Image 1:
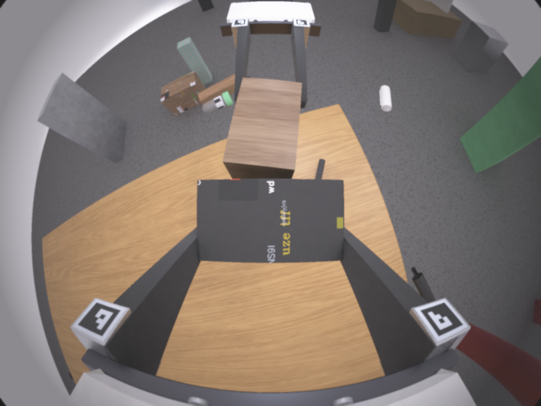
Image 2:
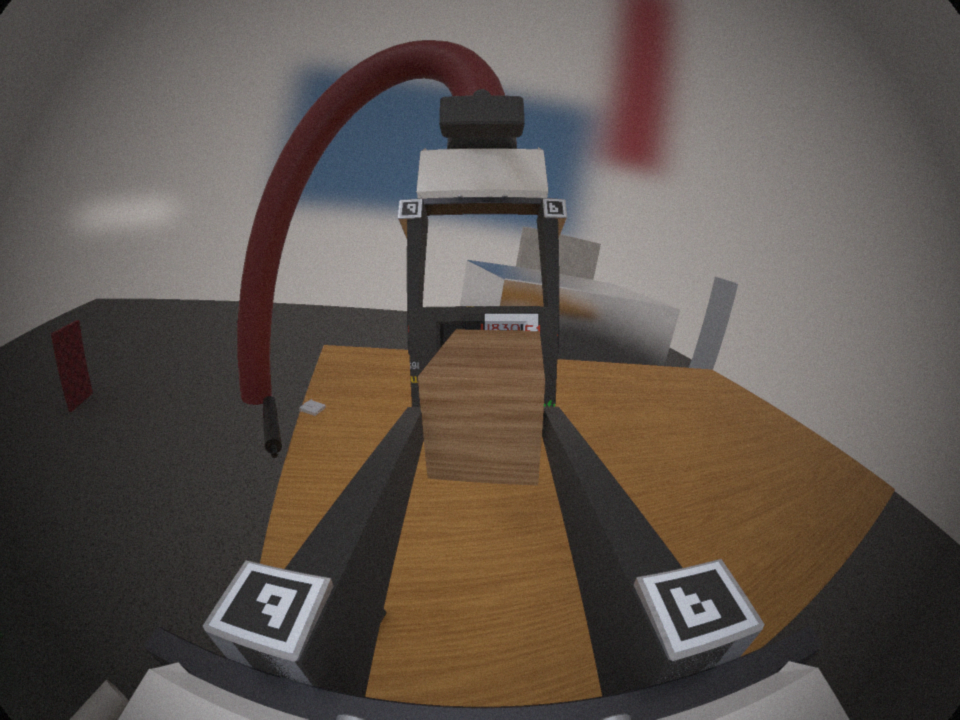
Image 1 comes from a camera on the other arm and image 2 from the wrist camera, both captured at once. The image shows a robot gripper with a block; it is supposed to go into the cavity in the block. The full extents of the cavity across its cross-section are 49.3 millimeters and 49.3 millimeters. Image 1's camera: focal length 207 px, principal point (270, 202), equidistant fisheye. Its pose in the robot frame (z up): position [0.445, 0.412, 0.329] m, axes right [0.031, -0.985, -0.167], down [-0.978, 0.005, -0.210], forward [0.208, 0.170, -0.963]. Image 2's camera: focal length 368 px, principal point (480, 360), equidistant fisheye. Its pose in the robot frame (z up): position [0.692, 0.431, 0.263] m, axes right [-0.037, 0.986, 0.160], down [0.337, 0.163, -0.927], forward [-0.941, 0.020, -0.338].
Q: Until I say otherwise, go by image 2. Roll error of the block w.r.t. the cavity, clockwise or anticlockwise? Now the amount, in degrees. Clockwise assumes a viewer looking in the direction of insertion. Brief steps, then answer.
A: Across its leading end, its midline runs from (457, 368) to (538, 371)
Matched to the cavity, that would run from (457, 368) to (538, 371)
So it's rolled about 0°
Answer: 0 degrees

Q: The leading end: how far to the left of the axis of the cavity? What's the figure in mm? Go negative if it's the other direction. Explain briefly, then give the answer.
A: Leading end at (497, 369), cavity at (481, 366)
Gap along the axis ≈ 6.8 mm
Pushed straight in, it lands at (496, 367)
Its miss has a component of 15.0 px to the right
Scale that way ≈ 1.69 px/mm
Offset = 15.0 / 1.69 = 8.9 mm
Answer: -8.9

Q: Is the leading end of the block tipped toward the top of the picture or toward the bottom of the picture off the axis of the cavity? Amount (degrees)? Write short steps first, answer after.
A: Leading end at (497, 369)
50 mm back along its center line: (488, 407)
If it were straight, that would be at (501, 391)
The difference has a component of 16.7 px toward the bottom of the picture
At about 2.17 px/mm, that's 16.7 / 2.17 = 7.7 mm
Its back end leans asin(7.7 / 50) = 9° that way, so its leading end points toward the top of the picture
Answer: up, 9 degrees

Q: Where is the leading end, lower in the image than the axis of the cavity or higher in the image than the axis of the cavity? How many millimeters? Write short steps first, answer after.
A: Leading end at (497, 369), cavity at (481, 366)
Gap along the axis ≈ 6.8 mm
Pushed straight in, it lands at (496, 367)
Its miss has a component of 1.6 px toward the bottom of the picture
Scale that way ≈ 1.66 px/mm
Offset = 1.6 / 1.66 = 1.0 mm
Answer: lower, 1.0 mm
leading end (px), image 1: (259, 176)
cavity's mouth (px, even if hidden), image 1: (271, 185)
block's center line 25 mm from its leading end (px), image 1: (264, 146)
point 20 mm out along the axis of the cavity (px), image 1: (271, 158)
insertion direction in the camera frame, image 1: [0.00, 1.00, -0.03]
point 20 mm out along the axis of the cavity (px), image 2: (481, 372)
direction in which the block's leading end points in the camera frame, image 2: [0.13, -0.31, 0.94]
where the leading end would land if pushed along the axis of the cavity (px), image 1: (259, 185)
